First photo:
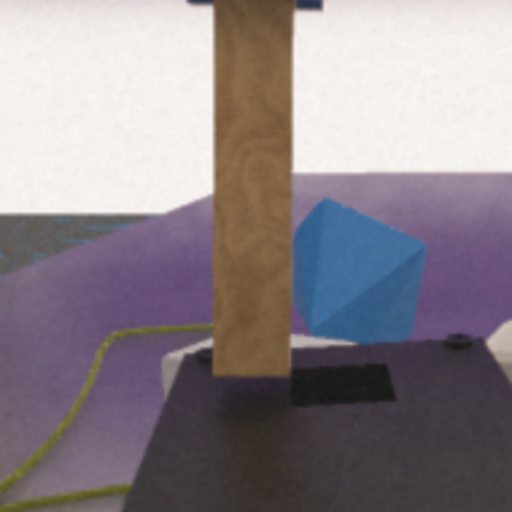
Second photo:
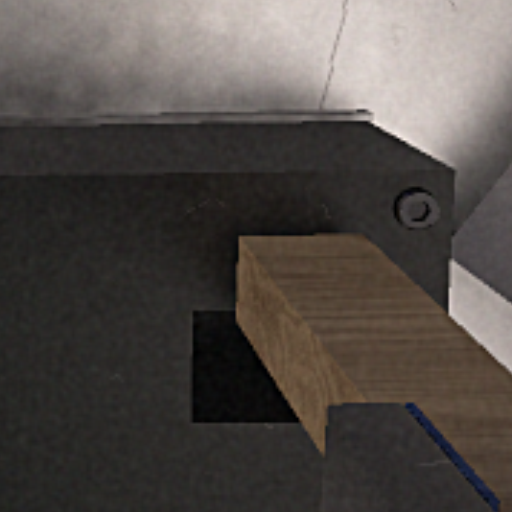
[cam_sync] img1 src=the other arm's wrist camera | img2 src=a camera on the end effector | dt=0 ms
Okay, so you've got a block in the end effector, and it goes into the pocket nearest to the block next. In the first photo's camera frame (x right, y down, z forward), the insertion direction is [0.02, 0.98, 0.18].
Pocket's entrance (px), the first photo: [341, 383]
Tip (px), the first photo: [253, 363]
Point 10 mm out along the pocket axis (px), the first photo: [339, 328]
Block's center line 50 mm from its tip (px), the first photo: [255, 73]
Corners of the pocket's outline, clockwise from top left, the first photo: [291, 368], [386, 363], [397, 400], [289, 407]
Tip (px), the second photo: [298, 277]
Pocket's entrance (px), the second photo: [268, 366]
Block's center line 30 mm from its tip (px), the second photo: [375, 369]
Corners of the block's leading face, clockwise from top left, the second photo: [238, 235], [362, 233], [357, 317], [235, 319]
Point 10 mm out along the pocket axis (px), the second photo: [286, 394]
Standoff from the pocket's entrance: 4 mm
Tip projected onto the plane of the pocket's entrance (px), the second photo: [291, 269]
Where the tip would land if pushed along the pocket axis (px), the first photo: [255, 384]
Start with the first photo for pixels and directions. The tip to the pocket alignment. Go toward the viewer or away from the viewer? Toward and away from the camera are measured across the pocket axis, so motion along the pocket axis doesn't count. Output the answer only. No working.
Toward
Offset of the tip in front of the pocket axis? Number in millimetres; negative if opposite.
-3
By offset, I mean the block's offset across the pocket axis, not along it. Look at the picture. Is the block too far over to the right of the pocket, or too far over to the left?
left
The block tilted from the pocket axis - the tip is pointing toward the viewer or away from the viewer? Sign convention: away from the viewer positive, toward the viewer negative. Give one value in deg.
-1
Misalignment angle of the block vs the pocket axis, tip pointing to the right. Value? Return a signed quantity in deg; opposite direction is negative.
-3
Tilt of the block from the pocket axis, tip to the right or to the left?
Left
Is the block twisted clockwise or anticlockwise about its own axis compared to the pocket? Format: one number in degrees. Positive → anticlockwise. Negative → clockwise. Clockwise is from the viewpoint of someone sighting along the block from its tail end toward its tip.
0
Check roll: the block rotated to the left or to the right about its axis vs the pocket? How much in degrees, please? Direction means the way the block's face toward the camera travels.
0 deg
